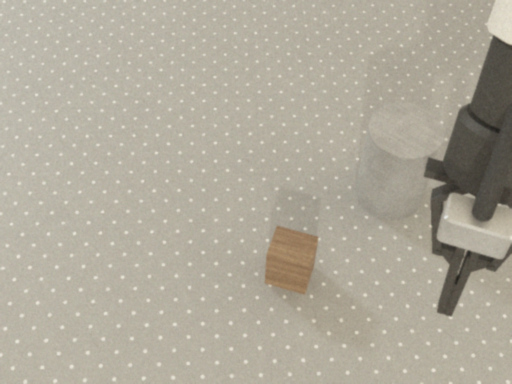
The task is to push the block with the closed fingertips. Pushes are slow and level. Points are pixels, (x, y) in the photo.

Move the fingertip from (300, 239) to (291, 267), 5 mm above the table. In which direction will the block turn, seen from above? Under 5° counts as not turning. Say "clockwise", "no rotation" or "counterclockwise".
no rotation
